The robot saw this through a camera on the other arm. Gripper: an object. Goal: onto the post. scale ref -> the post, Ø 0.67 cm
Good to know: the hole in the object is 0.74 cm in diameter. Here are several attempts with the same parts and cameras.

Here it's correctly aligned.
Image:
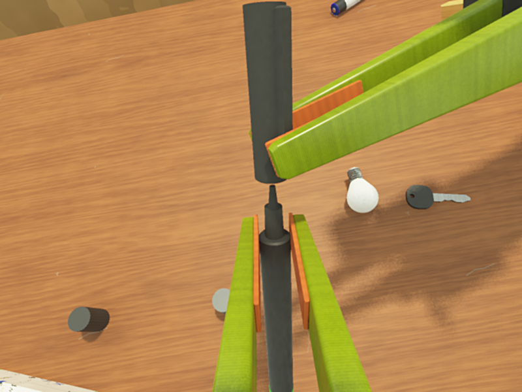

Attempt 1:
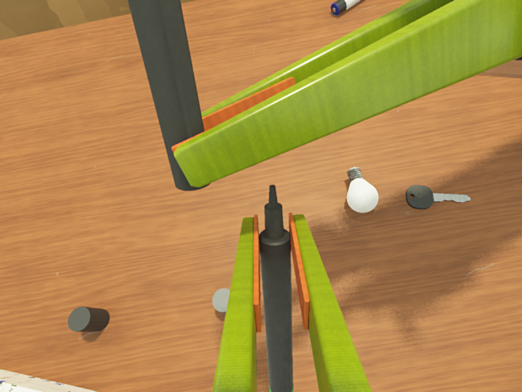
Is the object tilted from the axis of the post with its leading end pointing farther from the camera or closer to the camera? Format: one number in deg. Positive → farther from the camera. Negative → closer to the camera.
3.1

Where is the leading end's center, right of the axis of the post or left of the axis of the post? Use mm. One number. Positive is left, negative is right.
23
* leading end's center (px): [194, 182]
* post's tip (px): [272, 185]
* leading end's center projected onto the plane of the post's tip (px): [197, 201]
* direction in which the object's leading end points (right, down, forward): [0.08, 0.87, 0.49]

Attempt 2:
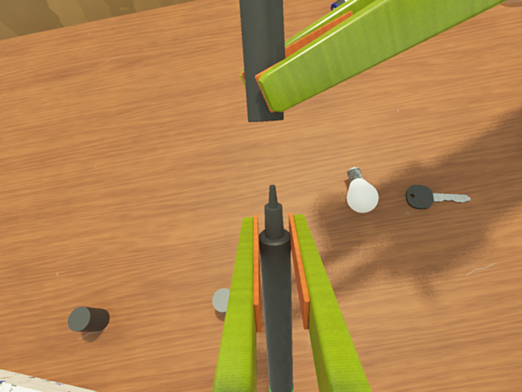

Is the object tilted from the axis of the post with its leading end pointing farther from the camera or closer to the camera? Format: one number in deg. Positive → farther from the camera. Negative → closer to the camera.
-11.9

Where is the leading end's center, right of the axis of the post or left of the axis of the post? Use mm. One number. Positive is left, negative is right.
1
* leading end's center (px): [265, 121]
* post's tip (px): [272, 185]
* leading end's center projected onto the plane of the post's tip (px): [268, 181]
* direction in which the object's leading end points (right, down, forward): [0.06, 0.97, 0.25]

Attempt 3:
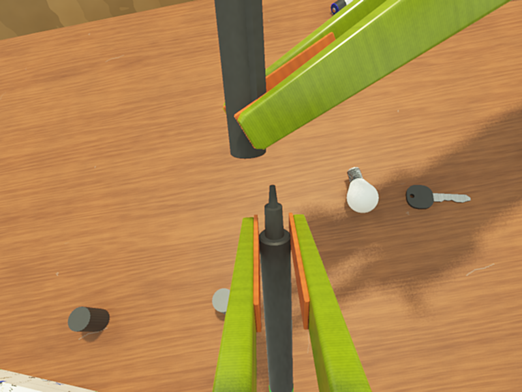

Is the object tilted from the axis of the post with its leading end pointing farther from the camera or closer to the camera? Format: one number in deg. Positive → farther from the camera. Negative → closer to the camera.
0.0

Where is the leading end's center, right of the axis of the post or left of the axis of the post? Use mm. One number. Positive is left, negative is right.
7
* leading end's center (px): [248, 153]
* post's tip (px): [272, 185]
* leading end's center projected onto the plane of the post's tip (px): [251, 186]
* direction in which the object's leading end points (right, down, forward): [0.05, 0.90, 0.44]

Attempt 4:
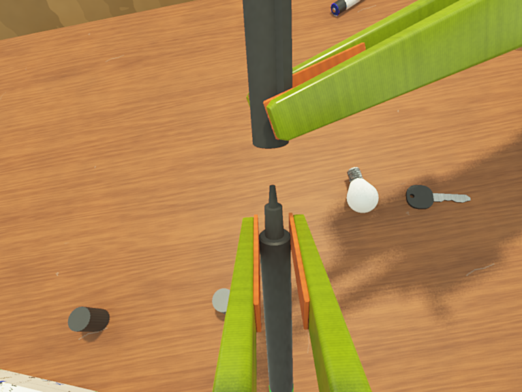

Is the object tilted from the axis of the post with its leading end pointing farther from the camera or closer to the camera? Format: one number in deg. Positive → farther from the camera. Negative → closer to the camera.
0.0

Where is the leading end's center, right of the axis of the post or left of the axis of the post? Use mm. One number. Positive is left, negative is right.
0
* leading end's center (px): [270, 143]
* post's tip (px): [272, 185]
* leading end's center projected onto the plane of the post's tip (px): [272, 185]
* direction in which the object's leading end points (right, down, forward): [0.05, 0.90, 0.44]

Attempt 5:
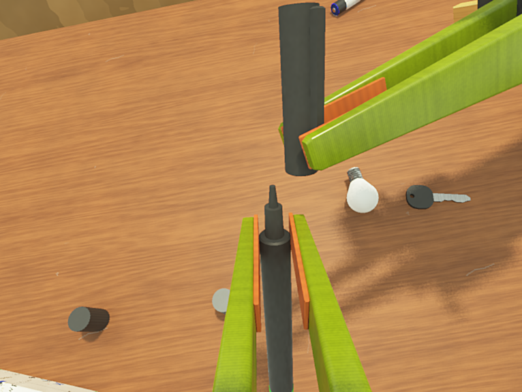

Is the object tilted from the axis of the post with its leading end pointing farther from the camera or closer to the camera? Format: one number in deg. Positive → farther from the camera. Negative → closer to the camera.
-1.2

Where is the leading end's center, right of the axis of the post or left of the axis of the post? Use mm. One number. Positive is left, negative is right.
-10
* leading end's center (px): [301, 170]
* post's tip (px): [272, 185]
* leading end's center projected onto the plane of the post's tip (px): [301, 178]
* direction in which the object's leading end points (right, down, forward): [0.07, 0.90, 0.42]
